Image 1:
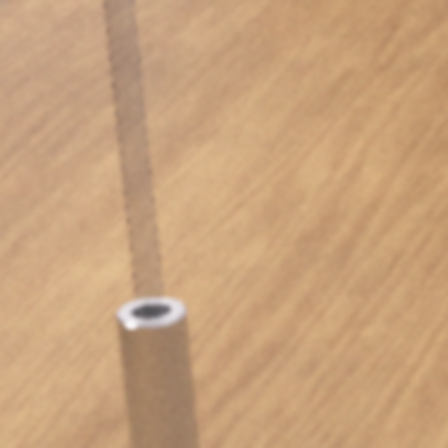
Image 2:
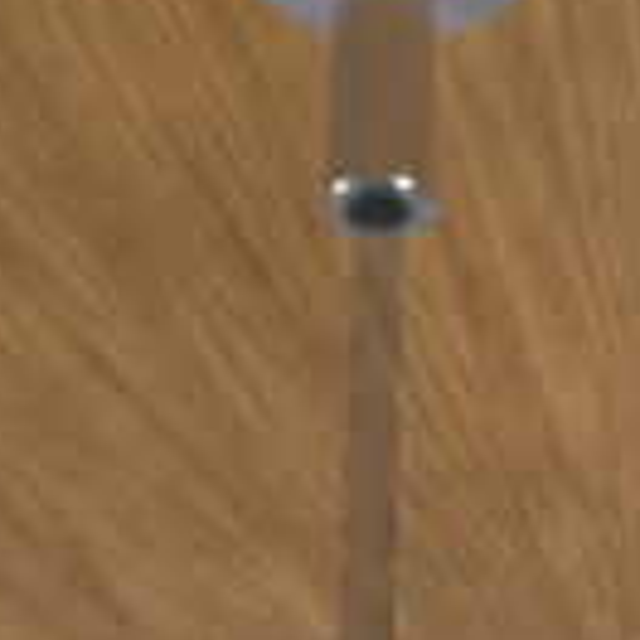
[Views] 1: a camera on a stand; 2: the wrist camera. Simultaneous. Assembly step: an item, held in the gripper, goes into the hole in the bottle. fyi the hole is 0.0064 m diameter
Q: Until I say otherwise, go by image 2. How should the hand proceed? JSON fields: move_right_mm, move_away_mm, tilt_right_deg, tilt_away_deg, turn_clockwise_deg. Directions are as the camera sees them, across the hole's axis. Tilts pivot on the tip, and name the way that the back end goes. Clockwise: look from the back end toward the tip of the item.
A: {"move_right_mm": 0.0, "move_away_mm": 0.0, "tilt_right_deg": 0, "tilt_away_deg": 0, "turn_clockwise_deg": 0}
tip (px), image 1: (149, 294)
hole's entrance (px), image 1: (151, 311)
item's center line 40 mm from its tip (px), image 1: (123, 43)
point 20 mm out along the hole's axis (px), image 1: (138, 188)
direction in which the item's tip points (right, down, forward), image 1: [0.16, 0.91, 0.38]
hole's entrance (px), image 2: (378, 212)
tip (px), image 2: (377, 236)
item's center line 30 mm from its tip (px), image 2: (368, 535)
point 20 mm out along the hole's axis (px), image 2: (372, 401)
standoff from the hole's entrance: 2.7 mm
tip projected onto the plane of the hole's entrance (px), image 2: (378, 212)
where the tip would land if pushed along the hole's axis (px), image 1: (151, 311)
